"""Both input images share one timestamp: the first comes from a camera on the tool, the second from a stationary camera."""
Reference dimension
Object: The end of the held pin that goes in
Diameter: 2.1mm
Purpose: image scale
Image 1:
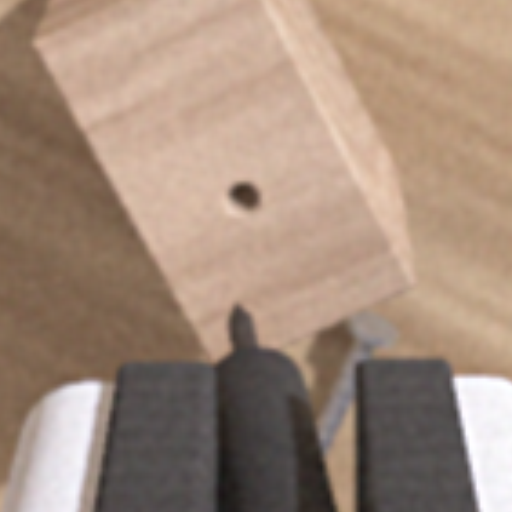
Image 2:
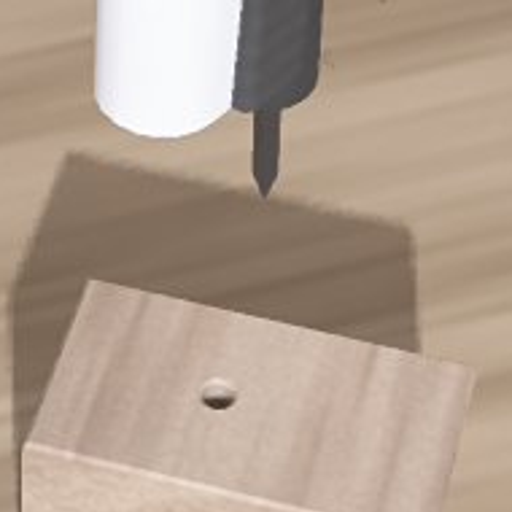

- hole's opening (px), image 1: (242, 199)
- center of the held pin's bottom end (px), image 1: (236, 304)
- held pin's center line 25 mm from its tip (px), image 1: (269, 472)
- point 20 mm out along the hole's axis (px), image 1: (238, 293)
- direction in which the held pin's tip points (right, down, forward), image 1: [-0.11, -0.22, 0.97]
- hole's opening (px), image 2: (218, 394)
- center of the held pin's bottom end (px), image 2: (264, 197)
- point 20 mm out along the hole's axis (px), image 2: (235, 243)
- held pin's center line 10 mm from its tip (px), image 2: (267, 113)
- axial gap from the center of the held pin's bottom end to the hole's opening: 27.3 mm
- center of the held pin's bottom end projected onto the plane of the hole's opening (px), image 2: (238, 408)
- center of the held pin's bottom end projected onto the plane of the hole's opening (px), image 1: (242, 175)
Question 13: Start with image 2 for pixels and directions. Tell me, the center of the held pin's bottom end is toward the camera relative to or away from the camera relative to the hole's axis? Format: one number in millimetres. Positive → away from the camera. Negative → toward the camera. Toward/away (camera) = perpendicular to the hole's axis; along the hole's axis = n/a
-1.4
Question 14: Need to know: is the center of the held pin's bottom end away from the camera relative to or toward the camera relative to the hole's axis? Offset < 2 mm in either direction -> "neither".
neither
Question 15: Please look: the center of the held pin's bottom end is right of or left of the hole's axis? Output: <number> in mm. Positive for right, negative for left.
2.0
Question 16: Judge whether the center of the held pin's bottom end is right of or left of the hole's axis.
right
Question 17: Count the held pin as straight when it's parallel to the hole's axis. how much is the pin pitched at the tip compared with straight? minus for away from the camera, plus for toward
-5°
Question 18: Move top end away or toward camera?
away
